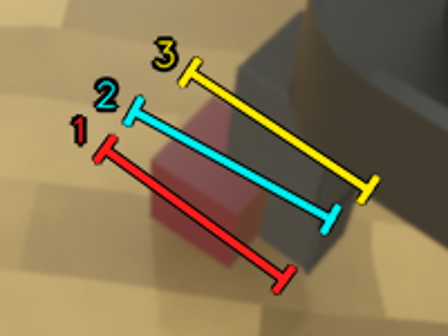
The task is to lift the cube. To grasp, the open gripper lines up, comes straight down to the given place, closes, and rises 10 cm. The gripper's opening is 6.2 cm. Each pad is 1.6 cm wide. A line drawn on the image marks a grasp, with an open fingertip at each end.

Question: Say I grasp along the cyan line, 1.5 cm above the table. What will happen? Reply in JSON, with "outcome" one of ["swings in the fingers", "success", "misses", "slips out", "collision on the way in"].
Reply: {"outcome": "success"}
